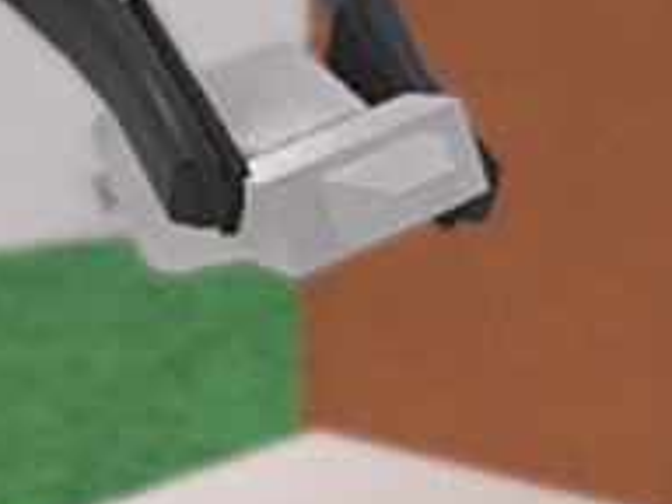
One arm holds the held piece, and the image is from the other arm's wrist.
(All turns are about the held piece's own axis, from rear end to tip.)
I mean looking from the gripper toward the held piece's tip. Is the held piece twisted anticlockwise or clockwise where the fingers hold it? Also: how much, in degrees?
22° clockwise
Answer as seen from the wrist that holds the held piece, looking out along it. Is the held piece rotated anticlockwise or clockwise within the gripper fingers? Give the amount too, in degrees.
22° clockwise
